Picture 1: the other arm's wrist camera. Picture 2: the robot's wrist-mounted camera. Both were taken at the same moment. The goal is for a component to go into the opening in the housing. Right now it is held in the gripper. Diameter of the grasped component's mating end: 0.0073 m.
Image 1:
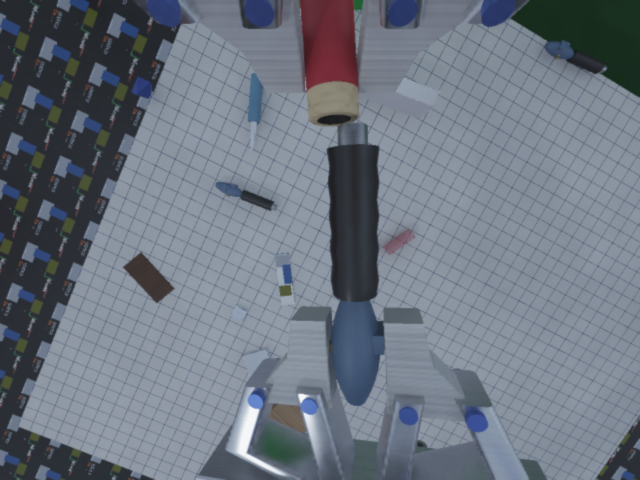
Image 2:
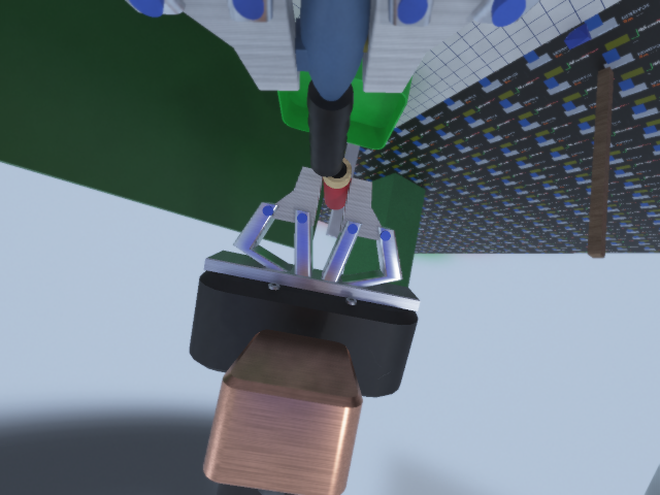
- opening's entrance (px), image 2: (337, 169)
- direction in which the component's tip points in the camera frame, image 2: [-0.08, 0.21, 0.97]
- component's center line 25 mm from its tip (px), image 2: (328, 130)
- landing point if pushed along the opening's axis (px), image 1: (352, 116)
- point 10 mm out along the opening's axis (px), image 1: (336, 162)
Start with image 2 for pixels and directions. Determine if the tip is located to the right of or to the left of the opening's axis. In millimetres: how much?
4.4 mm left
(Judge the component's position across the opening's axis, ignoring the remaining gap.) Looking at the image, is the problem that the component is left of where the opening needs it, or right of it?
It's left of it.
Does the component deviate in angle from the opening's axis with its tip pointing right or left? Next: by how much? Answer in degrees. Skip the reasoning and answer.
2.7 degrees left
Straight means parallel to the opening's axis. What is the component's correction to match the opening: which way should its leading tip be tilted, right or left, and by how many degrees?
Right, 2.7 degrees
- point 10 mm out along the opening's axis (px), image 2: (337, 157)
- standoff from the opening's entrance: 2.1 mm
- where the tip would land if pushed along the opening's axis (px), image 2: (326, 170)
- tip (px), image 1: (352, 126)
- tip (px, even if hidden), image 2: (326, 168)
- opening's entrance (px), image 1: (334, 119)
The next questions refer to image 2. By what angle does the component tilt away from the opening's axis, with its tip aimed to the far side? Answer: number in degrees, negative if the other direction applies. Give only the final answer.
-1.8
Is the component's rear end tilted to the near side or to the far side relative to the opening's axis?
far side
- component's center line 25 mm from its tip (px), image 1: (353, 230)
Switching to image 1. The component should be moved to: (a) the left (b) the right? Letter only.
a
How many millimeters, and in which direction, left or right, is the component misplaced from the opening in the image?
4.3 mm, right
